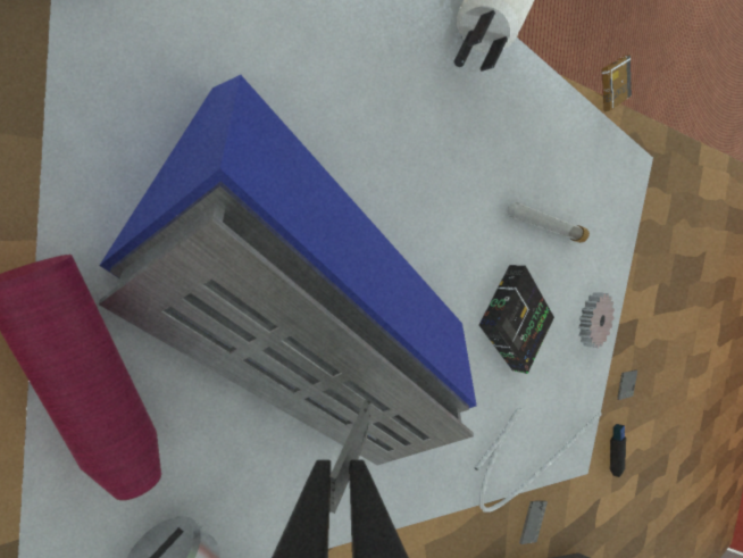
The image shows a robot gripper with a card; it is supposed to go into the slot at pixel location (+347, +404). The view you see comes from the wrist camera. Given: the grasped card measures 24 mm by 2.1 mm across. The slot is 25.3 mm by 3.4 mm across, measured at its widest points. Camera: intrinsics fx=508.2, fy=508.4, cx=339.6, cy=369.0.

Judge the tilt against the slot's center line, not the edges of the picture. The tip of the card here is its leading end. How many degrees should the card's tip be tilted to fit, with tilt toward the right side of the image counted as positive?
-21°

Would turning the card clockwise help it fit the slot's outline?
No.

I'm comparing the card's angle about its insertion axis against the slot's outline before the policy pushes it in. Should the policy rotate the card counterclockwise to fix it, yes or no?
Yes.

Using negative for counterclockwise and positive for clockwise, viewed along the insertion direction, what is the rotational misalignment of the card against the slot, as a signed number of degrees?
+38°

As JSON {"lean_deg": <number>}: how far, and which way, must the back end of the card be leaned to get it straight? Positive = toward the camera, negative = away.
{"lean_deg": -8}

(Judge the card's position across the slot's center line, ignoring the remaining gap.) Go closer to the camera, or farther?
Farther.

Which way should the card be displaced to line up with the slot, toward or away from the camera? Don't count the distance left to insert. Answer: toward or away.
away

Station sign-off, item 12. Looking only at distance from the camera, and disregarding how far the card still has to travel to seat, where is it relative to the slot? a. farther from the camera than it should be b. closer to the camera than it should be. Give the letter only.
b

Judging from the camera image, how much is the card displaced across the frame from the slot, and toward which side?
6.5 mm toward the right

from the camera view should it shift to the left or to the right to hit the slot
to the left

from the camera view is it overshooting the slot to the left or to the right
to the right
